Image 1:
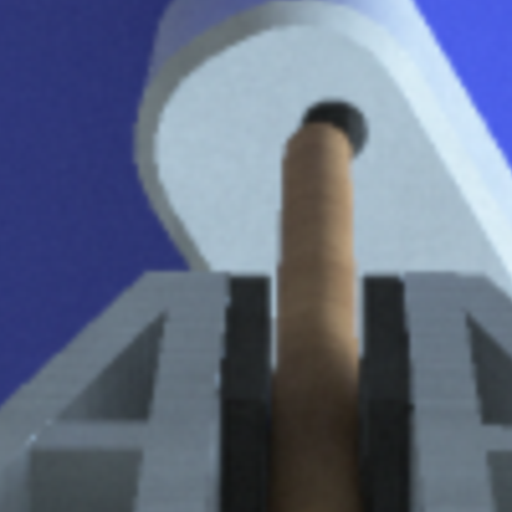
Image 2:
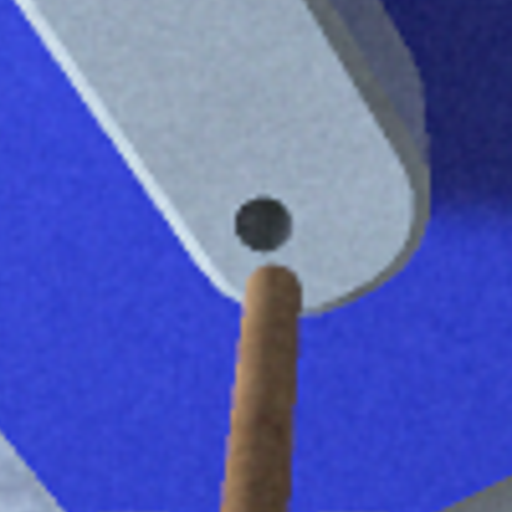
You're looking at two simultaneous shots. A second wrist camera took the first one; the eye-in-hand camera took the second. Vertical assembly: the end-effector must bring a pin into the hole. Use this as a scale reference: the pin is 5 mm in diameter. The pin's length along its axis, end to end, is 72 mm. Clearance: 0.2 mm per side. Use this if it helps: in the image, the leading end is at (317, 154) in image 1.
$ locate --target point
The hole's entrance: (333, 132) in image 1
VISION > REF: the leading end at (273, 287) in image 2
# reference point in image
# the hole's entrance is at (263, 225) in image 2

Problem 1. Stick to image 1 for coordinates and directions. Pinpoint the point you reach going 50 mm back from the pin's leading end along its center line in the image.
(315, 399)

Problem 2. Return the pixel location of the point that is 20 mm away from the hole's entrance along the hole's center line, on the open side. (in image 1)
(334, 209)

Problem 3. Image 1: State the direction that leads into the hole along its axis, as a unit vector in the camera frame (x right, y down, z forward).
[0.02, -0.33, 0.94]

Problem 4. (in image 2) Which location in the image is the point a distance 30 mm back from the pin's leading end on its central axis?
(259, 459)

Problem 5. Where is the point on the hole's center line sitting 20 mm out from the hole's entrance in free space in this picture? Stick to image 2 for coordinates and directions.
(254, 321)

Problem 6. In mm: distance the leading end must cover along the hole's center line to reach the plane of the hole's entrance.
10.6 mm

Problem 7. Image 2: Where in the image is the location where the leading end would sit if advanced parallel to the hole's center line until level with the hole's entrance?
(277, 238)

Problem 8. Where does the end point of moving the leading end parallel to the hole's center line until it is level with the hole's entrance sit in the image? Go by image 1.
(317, 115)

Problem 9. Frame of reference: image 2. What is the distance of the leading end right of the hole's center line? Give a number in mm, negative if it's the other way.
1.4

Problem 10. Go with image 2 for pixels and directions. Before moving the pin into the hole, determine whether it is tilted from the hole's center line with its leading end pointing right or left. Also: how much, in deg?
0 degrees

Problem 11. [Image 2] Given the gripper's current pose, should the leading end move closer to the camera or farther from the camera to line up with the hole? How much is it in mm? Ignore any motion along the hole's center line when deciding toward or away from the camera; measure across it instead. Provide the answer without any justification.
Closer, 1.2 mm

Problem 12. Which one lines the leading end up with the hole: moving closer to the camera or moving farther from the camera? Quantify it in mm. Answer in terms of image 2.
Closer, 1.2 mm
